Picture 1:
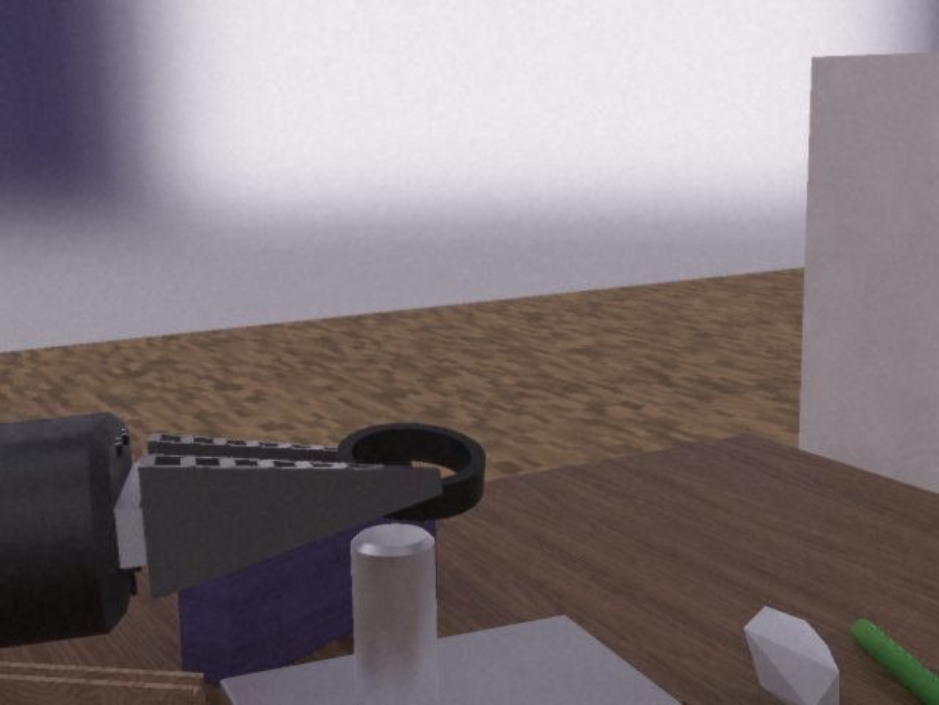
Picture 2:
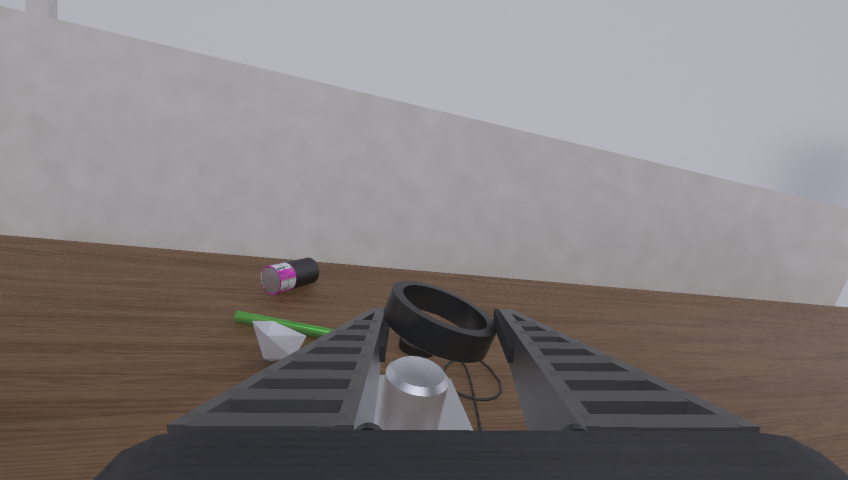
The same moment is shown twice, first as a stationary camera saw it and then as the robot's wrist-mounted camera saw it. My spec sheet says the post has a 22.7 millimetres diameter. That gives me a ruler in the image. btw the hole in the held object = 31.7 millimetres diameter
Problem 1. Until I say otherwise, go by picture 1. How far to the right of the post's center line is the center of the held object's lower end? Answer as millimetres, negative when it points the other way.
5.0
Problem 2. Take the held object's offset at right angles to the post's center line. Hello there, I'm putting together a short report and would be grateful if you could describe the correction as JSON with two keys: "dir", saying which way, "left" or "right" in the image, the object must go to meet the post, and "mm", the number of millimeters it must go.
{"dir": "left", "mm": 5.0}
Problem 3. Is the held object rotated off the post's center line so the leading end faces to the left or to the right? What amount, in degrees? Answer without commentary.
4 degrees left
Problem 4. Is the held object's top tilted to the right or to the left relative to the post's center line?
right
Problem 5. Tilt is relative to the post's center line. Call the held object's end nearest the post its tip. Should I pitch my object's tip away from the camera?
No.
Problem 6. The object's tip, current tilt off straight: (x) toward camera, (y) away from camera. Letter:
y
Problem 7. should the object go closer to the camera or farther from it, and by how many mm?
farther from the camera, 2.4 mm
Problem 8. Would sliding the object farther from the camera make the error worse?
No
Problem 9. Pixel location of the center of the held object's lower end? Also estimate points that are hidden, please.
(409, 487)
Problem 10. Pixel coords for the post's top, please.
(392, 534)
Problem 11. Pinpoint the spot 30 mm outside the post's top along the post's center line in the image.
(389, 427)
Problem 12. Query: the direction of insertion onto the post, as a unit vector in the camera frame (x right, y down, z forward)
[0.02, 0.98, 0.19]
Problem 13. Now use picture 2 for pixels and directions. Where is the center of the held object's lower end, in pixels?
(434, 330)
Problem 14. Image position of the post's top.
(418, 370)
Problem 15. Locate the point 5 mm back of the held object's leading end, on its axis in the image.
(440, 318)
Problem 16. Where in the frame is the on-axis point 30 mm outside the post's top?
(435, 292)
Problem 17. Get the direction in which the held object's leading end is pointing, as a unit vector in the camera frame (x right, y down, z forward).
[-0.37, 0.91, 0.17]
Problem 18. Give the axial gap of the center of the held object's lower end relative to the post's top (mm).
14.0
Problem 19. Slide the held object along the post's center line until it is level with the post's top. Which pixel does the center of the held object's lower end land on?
(427, 365)
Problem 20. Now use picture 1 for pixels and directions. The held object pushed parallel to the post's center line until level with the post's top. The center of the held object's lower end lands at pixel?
(411, 537)
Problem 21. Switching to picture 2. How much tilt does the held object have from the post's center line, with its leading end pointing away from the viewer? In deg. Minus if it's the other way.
-4
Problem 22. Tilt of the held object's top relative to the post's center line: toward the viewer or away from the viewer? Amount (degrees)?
4 degrees away
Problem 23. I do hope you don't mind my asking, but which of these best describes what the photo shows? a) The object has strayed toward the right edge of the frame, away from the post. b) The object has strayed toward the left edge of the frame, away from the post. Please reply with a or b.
a
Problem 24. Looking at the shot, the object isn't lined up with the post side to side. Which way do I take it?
Left
